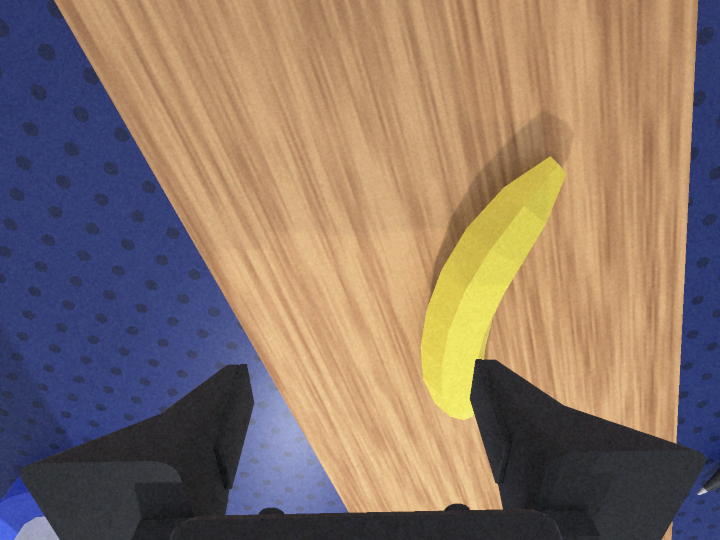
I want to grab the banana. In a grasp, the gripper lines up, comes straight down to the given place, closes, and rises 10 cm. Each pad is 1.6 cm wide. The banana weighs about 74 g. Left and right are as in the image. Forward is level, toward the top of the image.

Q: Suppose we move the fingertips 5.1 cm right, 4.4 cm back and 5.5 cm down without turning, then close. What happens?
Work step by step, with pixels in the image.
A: Open fingertips: [399, 367] and [542, 365]
Their height above the table: 3.4 cm
Way in: clear.
Between the pads: nothing. They close 0.5 cm short of it.
Answer: The fingers miss it, and close on air.
